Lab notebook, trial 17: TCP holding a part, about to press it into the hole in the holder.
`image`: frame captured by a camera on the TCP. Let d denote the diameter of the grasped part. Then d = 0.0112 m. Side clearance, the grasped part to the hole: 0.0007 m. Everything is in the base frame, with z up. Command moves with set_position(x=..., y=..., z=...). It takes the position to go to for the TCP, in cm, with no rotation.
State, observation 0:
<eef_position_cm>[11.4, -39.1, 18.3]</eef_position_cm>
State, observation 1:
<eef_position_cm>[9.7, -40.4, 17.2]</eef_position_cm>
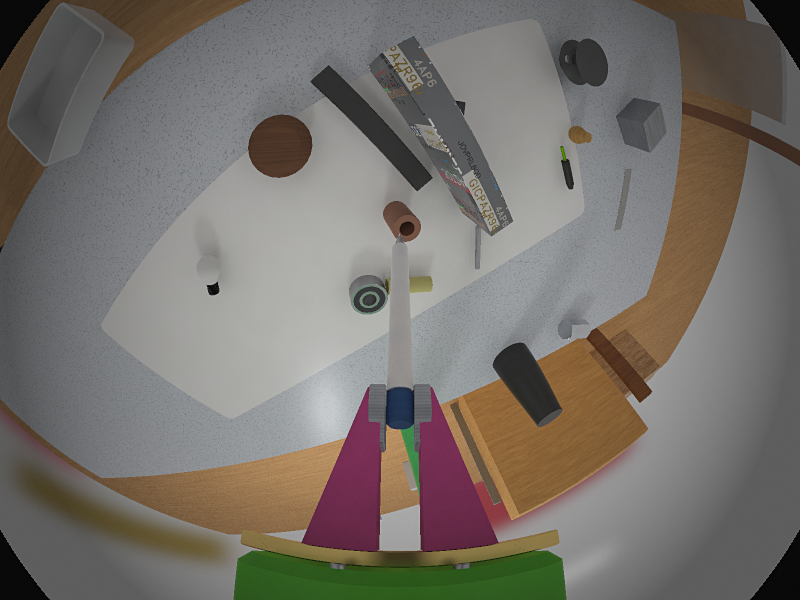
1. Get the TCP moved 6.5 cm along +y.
set_position(x=9.7, y=-33.9, z=17.2)

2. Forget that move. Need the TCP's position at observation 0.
[11.4, -39.1, 18.3]

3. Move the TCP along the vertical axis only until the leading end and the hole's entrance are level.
set_position(x=9.7, y=-40.4, z=16.6)
